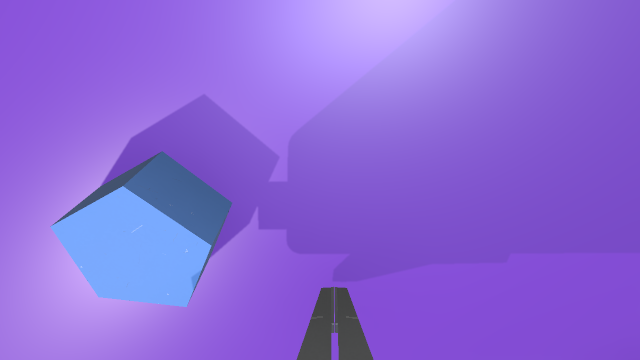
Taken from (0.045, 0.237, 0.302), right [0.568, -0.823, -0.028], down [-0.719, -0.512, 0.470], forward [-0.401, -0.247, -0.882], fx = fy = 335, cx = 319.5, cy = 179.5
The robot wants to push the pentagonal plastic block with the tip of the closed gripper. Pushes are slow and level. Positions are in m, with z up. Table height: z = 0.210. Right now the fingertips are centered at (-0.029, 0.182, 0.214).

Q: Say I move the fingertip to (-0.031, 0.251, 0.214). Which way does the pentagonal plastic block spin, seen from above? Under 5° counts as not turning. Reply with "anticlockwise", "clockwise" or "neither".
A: anticlockwise
